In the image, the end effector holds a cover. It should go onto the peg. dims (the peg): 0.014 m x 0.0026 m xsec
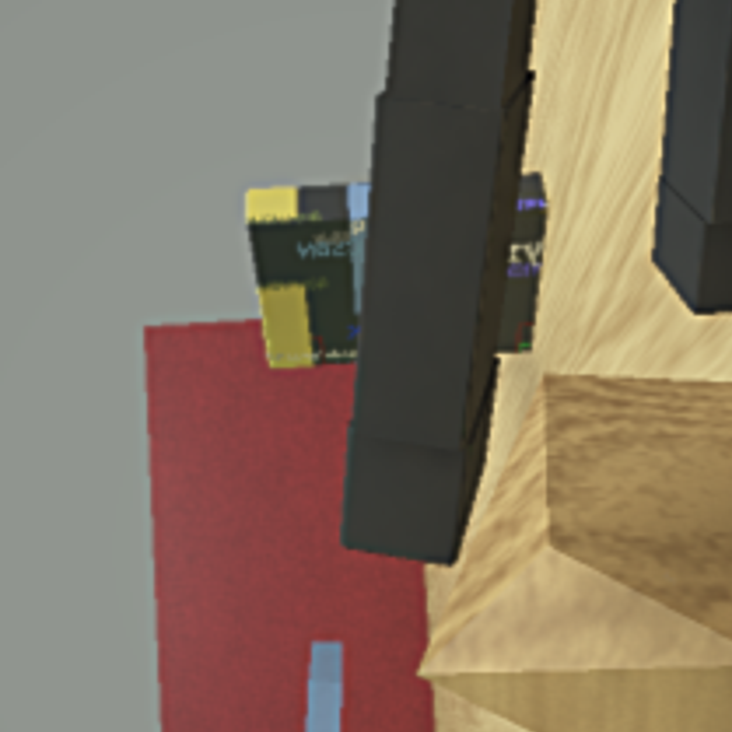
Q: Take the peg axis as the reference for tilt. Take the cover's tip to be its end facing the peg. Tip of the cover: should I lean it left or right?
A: Right.

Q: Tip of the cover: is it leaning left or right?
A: Left.

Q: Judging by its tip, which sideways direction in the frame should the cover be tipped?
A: Right

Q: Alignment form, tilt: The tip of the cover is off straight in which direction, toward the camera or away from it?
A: The tip is off straight by 23° away from the camera.

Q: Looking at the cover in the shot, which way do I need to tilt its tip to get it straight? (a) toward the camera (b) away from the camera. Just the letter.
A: a

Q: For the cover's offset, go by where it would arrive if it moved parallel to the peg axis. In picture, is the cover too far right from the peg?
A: Yes

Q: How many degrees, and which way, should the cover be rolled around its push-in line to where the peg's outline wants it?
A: 12° counterclockwise.

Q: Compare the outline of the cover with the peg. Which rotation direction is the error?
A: Clockwise

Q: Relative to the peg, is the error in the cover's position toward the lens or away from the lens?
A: Away from the lens

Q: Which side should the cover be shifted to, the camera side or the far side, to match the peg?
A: The camera side, 17.0 mm.
